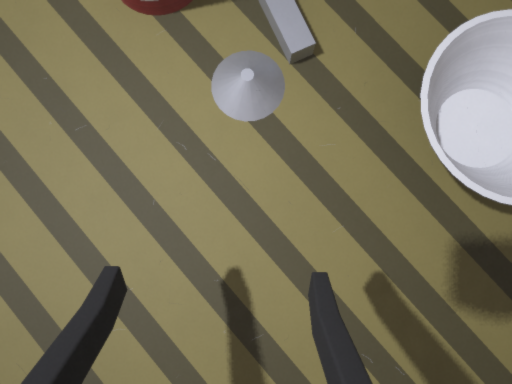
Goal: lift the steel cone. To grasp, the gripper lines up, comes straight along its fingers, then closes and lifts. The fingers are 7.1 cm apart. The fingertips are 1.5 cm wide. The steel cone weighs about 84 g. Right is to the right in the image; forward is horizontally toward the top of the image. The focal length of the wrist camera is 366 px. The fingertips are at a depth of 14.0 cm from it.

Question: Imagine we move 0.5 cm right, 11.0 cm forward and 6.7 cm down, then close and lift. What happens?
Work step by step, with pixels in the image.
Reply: Open fingertips: (181, 78) and (299, 81)
Their height above the table: 1.2 cm
Way in: clear.
The fingers overlap it by 0.6 cm from their tips.
They meet a corner or a slope.
That's too steep for friction to hold.
Answer: It slips out of the fingers as they lift.
